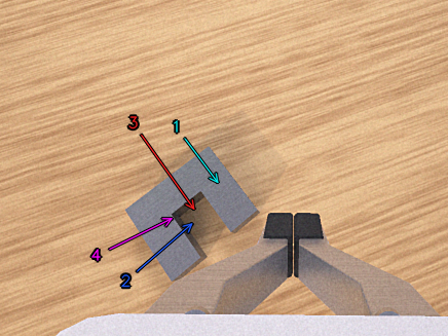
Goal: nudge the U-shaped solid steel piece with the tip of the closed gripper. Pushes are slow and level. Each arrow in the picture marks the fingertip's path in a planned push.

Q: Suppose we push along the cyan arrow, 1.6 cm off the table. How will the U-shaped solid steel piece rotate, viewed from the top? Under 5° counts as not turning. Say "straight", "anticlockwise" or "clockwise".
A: clockwise
